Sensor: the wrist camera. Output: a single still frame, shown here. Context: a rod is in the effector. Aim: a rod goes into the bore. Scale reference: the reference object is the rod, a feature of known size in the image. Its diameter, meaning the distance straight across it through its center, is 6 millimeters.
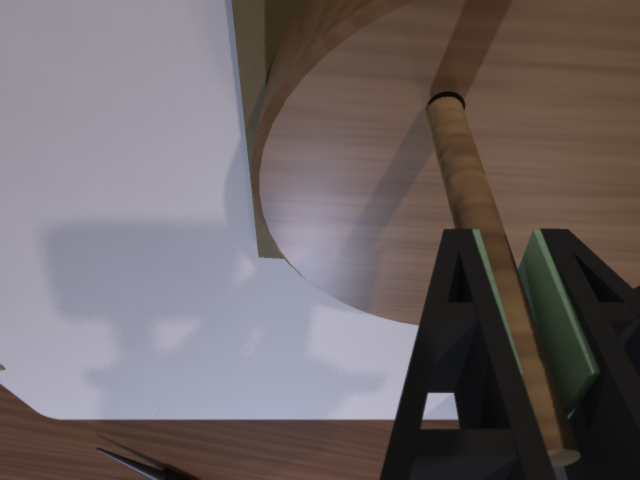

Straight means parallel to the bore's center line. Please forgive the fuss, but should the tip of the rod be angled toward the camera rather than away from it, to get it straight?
No
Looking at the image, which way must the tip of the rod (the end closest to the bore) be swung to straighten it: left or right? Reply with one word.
right
